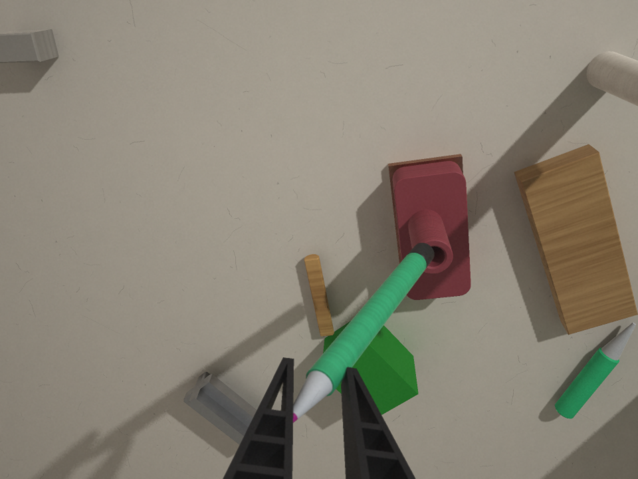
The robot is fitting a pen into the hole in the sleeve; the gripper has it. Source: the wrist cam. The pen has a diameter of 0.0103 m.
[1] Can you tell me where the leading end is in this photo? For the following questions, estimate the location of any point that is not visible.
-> [424, 252]

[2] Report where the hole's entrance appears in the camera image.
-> [433, 257]

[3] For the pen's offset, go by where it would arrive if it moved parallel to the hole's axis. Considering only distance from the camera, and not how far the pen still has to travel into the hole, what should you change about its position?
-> Move it farther from the camera

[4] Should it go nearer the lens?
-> No

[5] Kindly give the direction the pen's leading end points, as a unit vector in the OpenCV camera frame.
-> [0.48, -0.39, 0.78]

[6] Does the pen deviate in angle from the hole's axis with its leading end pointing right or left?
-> Right

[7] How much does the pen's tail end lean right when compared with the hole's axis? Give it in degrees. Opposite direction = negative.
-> -23

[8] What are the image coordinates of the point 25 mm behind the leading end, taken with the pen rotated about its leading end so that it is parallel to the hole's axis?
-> [430, 279]

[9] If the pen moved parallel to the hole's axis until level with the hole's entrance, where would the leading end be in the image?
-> [421, 241]

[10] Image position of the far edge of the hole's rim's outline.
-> [435, 267]

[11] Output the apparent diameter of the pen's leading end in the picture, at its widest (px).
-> 18 px

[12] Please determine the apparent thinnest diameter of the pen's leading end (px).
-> 15 px

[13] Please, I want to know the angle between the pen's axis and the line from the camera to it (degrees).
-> 31°

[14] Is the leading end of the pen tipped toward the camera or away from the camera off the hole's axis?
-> Away

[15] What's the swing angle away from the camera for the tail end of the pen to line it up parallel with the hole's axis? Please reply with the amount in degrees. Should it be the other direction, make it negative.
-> +8
